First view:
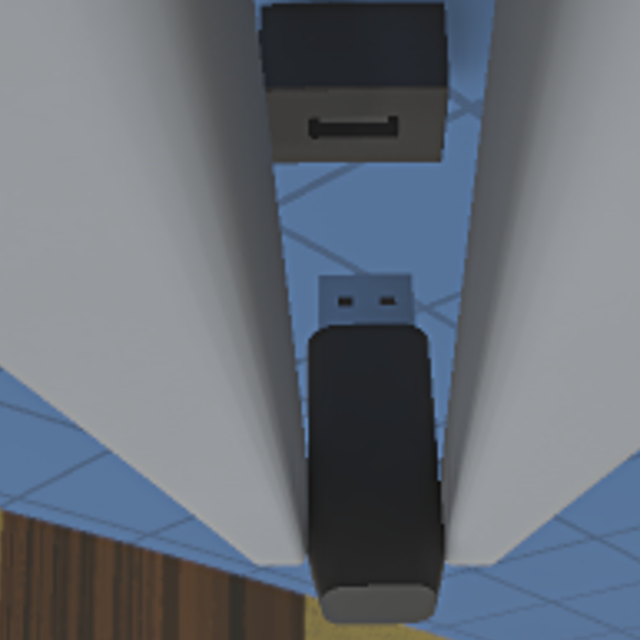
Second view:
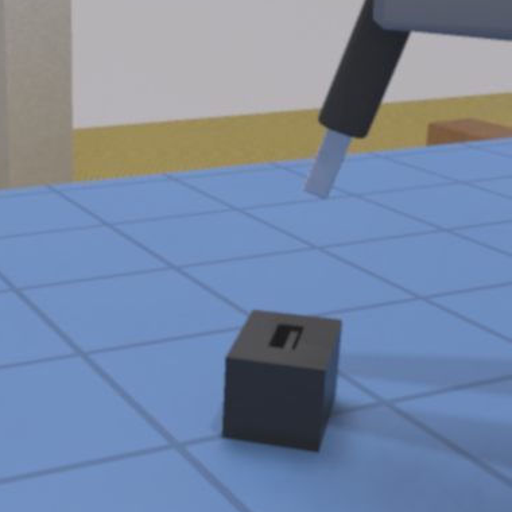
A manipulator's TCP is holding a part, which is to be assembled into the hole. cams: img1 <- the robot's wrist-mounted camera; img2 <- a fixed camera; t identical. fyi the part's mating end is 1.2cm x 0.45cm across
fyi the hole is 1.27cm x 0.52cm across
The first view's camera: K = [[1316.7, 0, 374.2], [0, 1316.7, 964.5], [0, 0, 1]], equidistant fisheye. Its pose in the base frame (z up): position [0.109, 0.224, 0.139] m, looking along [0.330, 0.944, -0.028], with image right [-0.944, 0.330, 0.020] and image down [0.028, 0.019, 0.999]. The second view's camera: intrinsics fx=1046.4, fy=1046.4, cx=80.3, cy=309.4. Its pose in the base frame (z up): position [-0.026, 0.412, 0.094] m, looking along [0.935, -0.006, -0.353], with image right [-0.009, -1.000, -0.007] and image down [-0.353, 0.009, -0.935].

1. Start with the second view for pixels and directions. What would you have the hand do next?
Tilt the part's rear end 17 degrees left and 3 degrees away from the camera, pivoting on its tip. Shift the part 3.9 mm left and 1.5 mm away from the camera. Then guide it straight in.

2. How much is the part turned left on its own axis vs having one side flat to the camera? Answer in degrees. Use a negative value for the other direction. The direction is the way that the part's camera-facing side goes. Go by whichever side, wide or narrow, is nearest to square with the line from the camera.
1
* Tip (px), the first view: [365, 285]
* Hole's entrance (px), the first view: [354, 127]
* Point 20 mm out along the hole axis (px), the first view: [356, 239]
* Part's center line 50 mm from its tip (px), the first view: [378, 591]
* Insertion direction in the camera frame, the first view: [-0.02, -1.00, 0.03]
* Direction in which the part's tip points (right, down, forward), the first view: [-0.03, -0.94, 0.33]
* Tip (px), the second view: [318, 186]
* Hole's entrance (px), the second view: [286, 336]
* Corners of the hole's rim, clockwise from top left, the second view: [278, 323], [304, 326], [294, 350], [267, 346]
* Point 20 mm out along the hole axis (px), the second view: [293, 236]
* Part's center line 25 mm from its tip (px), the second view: [372, 53]
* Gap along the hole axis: 30.1 mm
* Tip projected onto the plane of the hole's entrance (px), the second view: [306, 340]
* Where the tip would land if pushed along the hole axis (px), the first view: [361, 110]
